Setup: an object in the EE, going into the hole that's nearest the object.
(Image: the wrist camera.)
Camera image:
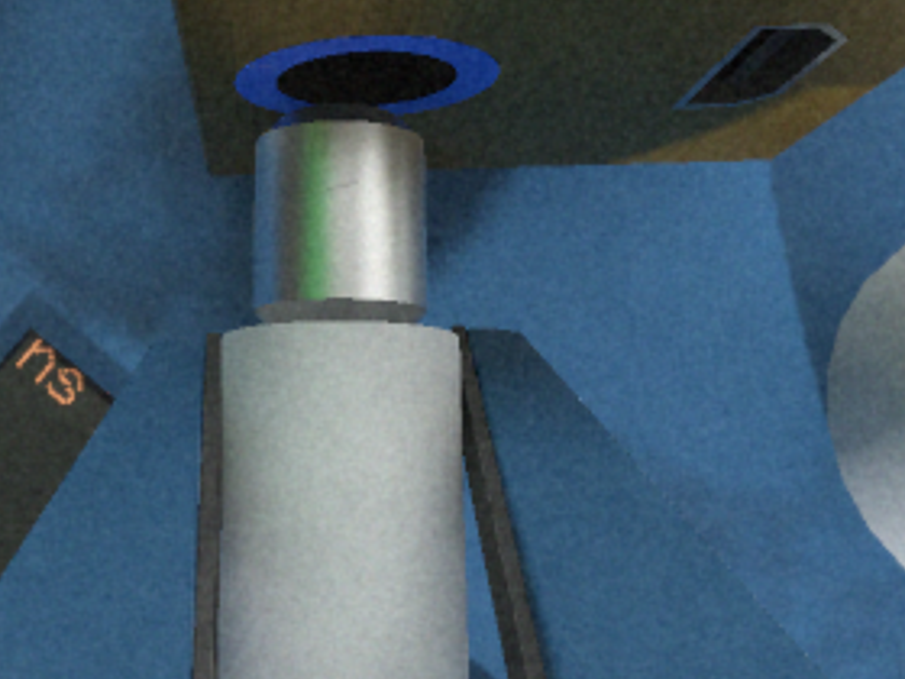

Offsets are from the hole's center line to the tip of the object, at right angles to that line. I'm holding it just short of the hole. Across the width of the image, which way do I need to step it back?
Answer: To the right.
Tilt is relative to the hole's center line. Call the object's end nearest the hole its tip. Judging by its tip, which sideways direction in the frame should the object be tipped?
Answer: Left
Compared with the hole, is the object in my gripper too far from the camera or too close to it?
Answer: It's too far from the camera.
